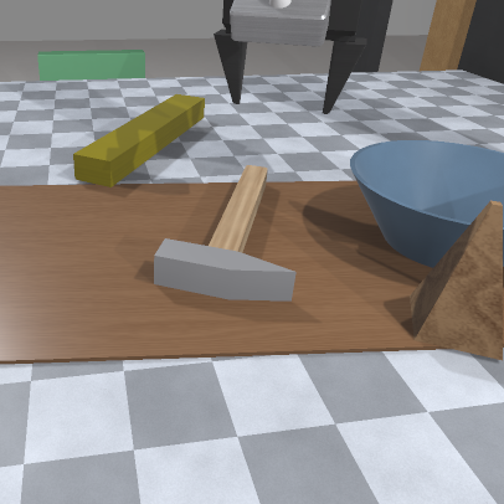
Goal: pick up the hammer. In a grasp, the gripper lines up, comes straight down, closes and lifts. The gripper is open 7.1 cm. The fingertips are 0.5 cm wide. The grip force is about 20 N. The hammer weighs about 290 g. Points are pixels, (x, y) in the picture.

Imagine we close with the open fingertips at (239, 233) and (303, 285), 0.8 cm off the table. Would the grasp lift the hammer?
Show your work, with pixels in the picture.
Way in: a finger hits the hammer at (242, 223).
Answer: No
